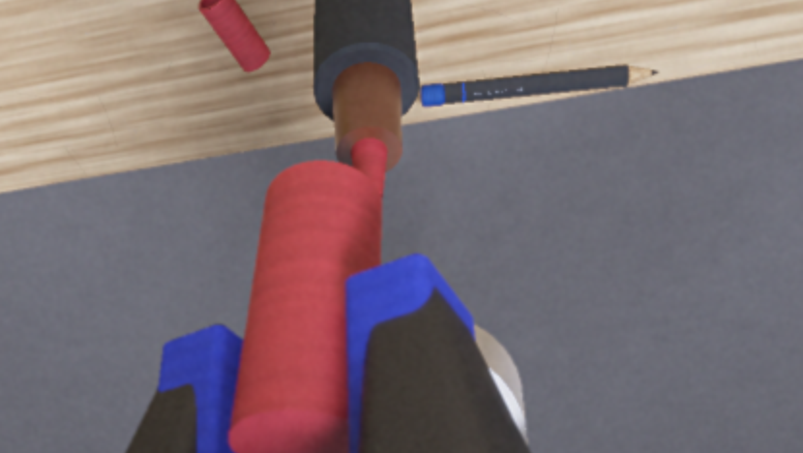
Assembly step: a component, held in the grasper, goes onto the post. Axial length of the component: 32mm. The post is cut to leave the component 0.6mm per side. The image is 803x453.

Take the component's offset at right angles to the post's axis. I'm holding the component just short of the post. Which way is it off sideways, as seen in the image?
Left.
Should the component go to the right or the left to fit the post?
It should go to the right.
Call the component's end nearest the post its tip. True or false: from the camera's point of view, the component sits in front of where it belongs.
True
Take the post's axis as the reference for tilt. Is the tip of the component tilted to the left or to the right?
The tip is tilted to the right.
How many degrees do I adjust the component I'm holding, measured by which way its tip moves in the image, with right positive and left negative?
-3.6°
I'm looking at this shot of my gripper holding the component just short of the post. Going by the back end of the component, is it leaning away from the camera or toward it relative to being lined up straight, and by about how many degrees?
Toward the camera, 2.1°
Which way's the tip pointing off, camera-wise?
Away from the camera.
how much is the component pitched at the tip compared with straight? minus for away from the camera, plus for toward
-2.1°
